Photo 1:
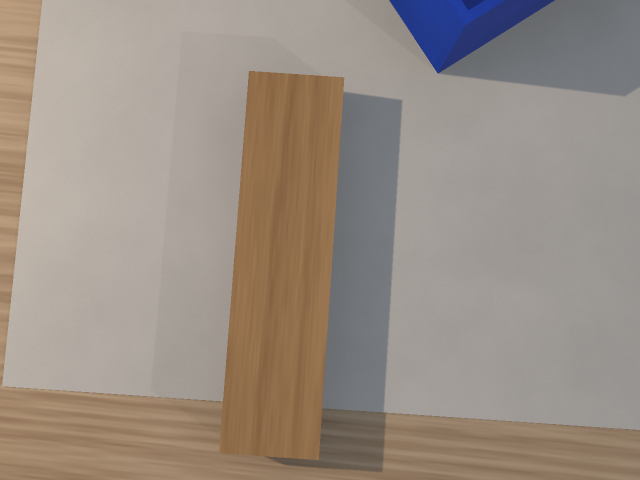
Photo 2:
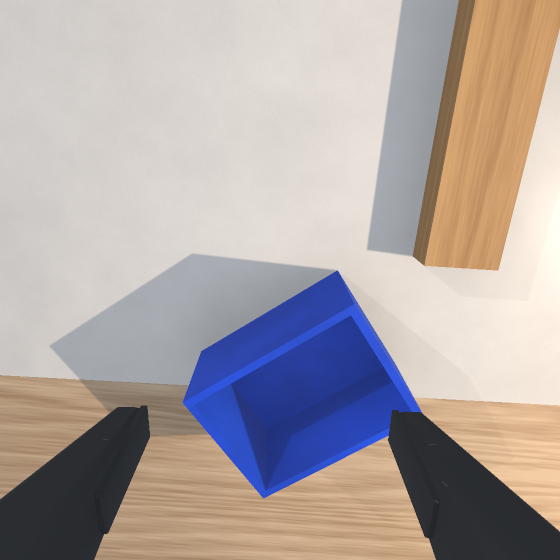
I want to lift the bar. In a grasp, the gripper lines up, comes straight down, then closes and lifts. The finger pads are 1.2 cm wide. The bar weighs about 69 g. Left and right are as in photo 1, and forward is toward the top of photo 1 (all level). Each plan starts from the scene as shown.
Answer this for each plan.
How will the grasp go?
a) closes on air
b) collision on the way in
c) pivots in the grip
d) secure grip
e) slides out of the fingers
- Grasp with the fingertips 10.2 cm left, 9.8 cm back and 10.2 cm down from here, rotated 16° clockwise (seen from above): d
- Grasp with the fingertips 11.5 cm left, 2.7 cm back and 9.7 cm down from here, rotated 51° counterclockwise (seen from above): e
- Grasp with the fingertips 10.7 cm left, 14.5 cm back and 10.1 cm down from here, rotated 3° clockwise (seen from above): d
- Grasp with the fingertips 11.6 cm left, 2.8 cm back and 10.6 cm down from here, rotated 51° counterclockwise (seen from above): e
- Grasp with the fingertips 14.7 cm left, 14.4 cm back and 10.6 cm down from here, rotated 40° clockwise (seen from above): b
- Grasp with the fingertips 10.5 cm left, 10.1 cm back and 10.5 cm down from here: d
